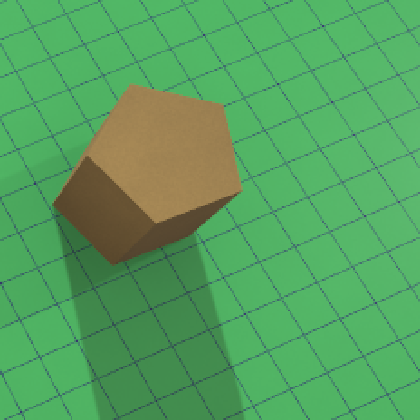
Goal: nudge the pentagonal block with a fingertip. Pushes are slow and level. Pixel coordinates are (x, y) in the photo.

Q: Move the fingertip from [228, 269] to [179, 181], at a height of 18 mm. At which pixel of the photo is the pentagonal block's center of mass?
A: [144, 177]

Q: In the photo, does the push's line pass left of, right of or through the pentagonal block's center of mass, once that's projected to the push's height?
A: Right of it

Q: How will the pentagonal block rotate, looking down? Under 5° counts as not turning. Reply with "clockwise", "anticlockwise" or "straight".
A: anticlockwise
